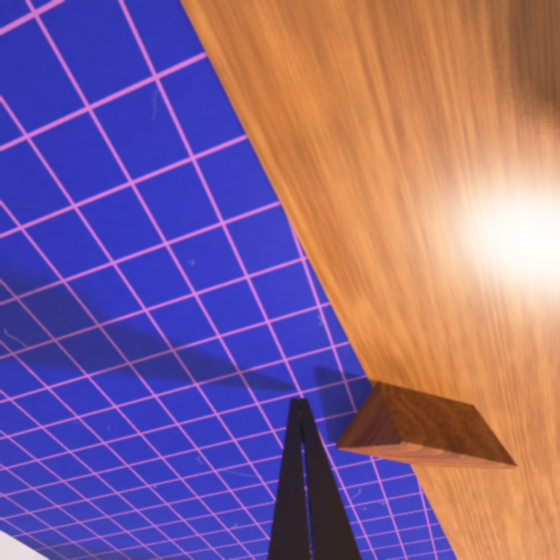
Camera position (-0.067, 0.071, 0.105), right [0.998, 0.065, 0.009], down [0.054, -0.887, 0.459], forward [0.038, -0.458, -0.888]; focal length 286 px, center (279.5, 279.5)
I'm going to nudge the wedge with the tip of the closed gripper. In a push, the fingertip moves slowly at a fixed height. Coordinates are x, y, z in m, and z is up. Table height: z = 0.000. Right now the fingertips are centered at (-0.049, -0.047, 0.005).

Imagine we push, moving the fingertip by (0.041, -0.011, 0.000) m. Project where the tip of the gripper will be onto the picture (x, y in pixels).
(375, 417)

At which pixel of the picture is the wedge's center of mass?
(417, 435)

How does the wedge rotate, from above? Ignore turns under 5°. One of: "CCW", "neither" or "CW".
neither

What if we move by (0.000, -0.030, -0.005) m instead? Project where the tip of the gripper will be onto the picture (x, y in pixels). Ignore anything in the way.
(292, 430)

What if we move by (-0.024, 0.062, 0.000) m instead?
(253, 290)
